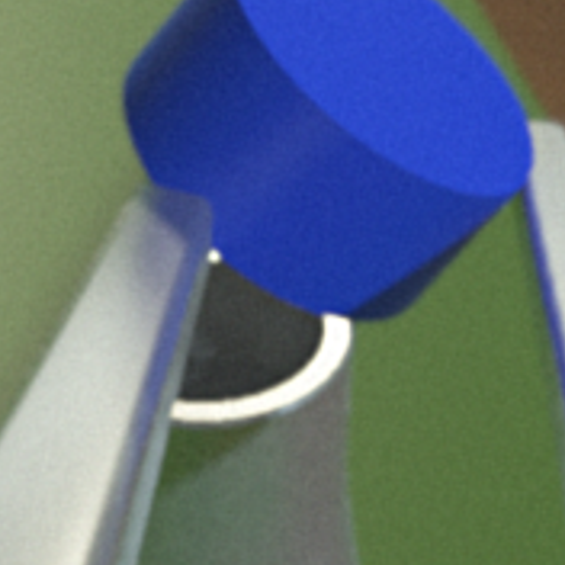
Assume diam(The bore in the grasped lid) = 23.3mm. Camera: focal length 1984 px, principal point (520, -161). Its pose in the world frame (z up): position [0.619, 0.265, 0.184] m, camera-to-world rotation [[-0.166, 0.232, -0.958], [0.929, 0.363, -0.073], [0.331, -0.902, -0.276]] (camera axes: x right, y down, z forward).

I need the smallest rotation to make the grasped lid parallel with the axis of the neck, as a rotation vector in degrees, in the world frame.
[33, 8, -3]

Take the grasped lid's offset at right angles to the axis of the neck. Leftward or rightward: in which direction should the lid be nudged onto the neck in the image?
Leftward

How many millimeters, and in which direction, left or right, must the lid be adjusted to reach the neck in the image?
4.6 mm, left

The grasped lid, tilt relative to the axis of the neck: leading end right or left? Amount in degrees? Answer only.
34 degrees left

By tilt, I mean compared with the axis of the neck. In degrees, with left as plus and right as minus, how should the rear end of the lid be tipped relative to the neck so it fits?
+34°

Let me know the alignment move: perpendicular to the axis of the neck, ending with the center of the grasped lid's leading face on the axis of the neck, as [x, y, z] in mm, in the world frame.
[-2.9, -5.6, -0.9]

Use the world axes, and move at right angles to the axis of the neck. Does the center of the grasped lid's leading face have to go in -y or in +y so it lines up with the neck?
-y

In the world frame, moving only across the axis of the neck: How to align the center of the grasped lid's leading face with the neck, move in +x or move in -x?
-x

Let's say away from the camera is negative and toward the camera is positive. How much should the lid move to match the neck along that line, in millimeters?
-4.4 mm

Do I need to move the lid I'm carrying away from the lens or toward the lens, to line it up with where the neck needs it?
I need to move it away from the lens.
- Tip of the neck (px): (209, 327)
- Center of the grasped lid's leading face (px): (276, 179)
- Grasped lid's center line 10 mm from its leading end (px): (360, 82)
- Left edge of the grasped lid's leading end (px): (119, 91)
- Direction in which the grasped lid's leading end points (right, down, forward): [-0.62, 0.73, 0.29]
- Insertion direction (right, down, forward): [-0.08, 0.92, 0.39]
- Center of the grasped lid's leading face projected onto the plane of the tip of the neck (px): (269, 364)
